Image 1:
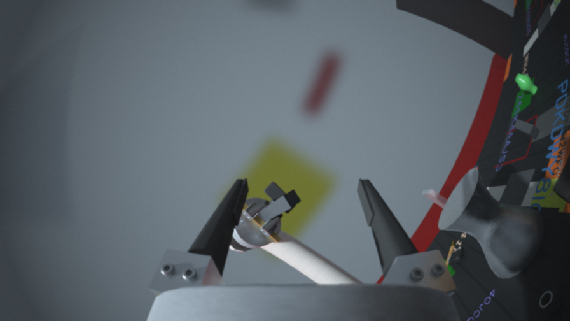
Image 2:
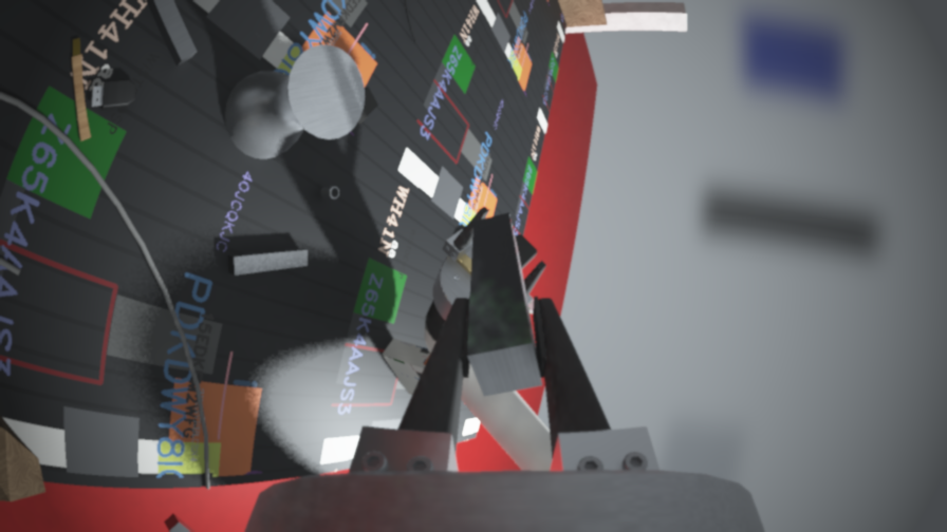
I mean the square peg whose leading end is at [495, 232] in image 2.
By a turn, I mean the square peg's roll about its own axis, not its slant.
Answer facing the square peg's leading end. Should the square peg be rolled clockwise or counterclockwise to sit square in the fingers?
Counterclockwise

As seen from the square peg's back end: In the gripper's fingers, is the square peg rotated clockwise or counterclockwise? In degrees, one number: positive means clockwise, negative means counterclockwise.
-13

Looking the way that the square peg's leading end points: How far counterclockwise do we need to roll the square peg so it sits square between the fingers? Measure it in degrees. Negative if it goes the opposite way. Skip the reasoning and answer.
-13
